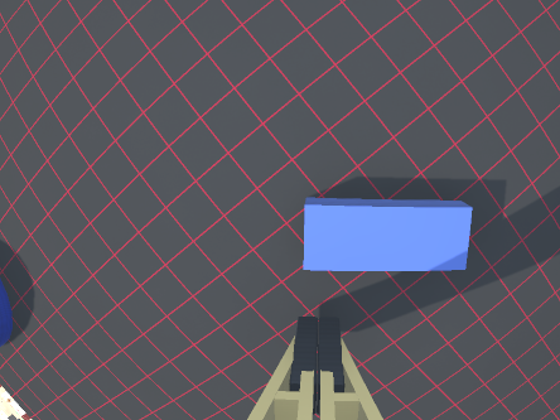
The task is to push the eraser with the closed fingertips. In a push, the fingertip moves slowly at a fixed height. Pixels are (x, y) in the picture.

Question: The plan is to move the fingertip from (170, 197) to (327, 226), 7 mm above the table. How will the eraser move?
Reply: It slides along with almost no turn.
